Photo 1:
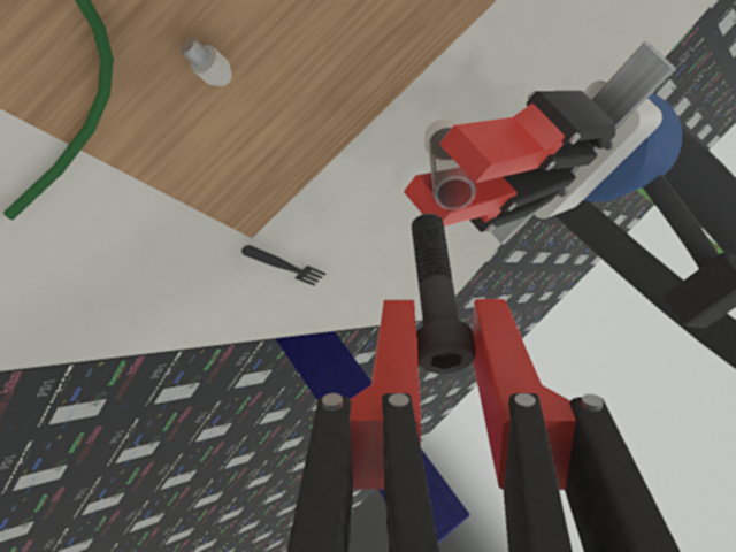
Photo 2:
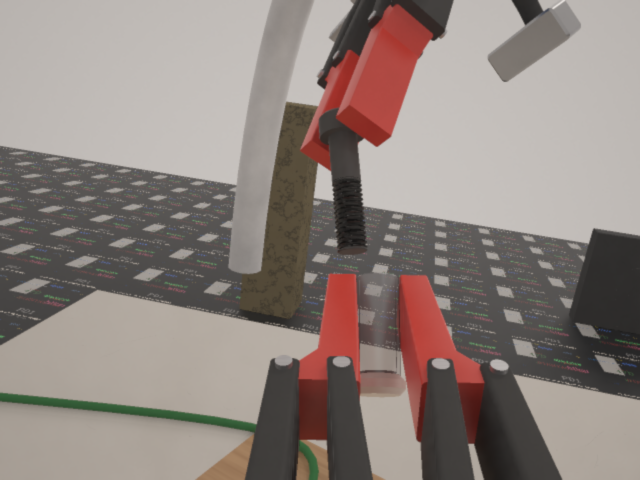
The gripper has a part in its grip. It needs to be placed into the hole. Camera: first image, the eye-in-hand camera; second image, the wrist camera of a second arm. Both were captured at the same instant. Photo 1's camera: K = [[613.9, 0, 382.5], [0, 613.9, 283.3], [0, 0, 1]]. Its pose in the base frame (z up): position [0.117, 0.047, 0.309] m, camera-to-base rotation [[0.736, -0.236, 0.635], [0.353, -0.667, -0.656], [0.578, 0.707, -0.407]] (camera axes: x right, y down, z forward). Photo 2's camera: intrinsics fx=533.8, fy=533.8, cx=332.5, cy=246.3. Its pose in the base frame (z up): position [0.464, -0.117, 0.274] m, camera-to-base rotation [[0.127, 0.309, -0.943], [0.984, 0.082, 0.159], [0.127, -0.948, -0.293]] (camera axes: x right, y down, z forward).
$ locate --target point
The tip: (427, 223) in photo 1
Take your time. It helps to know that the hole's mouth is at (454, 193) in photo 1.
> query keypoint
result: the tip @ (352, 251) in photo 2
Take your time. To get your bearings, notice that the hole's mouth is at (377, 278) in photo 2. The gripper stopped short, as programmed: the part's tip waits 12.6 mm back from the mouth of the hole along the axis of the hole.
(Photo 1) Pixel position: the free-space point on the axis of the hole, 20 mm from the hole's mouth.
(459, 228)

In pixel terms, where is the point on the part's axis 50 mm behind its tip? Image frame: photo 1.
(444, 343)

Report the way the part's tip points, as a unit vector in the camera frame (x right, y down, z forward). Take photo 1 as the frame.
[-0.06, -0.80, 0.60]

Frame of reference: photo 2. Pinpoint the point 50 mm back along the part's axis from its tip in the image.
(342, 131)

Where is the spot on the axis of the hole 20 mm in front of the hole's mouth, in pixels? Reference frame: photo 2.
(376, 227)

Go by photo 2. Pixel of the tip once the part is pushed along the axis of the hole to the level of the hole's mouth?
(352, 283)

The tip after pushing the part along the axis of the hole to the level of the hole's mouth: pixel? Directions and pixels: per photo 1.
(425, 202)

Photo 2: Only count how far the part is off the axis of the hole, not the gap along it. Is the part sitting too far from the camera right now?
Yes

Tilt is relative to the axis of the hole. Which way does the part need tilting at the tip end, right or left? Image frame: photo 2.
Left

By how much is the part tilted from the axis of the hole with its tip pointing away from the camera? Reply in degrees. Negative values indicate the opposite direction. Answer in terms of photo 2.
+8
